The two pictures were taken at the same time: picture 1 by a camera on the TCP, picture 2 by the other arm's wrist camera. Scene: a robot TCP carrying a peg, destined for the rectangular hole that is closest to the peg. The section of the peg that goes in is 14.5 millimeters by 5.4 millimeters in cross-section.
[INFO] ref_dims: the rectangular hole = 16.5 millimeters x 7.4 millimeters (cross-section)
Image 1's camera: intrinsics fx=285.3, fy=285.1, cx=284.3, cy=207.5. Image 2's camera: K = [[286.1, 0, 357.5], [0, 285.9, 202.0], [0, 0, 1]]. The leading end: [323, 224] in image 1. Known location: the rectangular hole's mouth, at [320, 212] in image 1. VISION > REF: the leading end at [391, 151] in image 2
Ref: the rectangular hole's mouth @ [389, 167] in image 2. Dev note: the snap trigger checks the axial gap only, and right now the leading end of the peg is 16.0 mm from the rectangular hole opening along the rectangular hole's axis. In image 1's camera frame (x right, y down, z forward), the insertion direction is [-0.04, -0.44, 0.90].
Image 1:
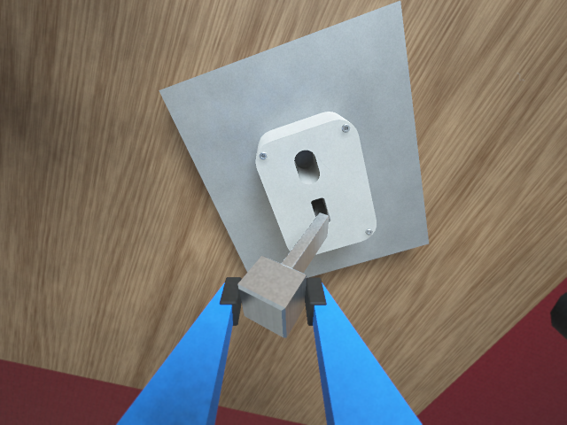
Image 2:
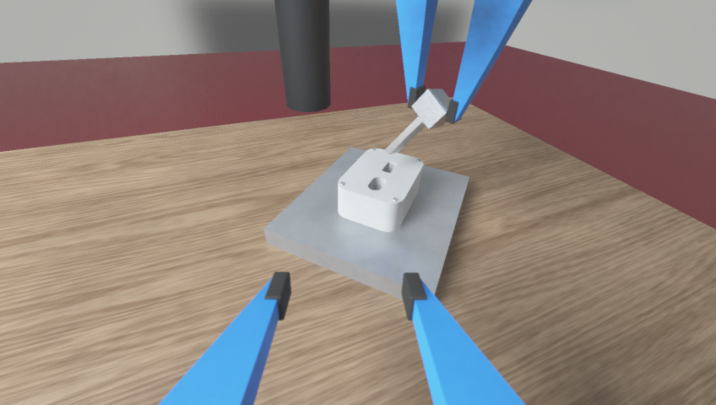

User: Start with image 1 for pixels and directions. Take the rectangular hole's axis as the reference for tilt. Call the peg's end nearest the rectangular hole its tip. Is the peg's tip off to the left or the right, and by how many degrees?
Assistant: The right, 35°

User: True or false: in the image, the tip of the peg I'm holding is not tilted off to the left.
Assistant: True

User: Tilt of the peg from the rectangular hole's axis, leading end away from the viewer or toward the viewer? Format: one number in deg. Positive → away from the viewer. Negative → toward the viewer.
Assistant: -1

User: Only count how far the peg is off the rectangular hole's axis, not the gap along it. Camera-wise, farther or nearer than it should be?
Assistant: Nearer

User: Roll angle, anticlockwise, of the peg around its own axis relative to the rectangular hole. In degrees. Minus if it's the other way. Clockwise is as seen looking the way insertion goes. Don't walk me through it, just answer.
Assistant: -20

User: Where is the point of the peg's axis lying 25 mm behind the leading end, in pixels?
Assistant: [300, 257]

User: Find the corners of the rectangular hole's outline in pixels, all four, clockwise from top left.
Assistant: [310, 201], [323, 197], [330, 222], [318, 226]

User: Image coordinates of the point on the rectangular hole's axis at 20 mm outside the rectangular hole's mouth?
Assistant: [326, 230]

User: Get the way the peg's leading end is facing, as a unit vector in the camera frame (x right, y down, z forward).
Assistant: [0.50, -0.55, 0.67]

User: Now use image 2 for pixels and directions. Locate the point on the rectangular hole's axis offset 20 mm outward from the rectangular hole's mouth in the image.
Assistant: [391, 145]

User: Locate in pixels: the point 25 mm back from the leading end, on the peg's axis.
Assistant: [412, 130]

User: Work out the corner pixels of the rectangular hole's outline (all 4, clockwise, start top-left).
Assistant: [388, 161], [396, 163], [390, 172], [381, 170]

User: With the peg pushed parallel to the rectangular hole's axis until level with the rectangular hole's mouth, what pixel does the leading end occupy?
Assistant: [389, 168]

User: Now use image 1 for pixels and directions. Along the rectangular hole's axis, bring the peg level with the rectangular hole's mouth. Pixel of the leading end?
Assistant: [319, 210]
